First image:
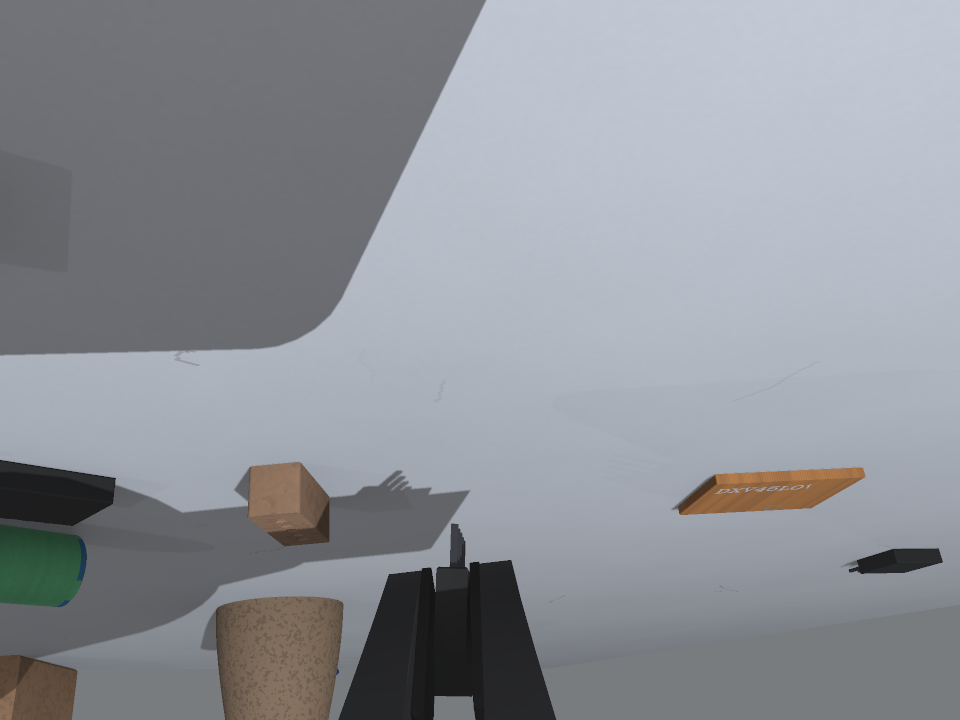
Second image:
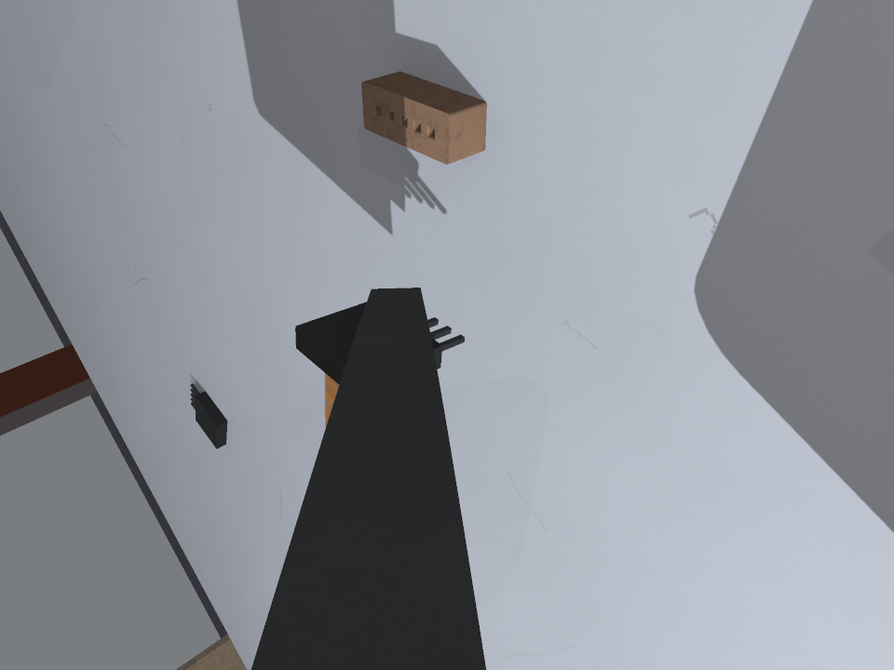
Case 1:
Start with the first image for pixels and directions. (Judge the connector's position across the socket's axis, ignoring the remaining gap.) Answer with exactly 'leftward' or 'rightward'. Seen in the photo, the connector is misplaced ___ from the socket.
rightward
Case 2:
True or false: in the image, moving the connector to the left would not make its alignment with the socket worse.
True
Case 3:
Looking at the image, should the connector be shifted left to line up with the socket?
Yes
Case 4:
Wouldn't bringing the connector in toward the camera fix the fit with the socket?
No
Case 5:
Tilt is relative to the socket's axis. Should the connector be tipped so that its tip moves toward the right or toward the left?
Its tip should move toward the left.
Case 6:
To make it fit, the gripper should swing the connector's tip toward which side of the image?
Left
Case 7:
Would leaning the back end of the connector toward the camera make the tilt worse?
No
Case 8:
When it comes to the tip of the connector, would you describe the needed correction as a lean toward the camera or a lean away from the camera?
Away
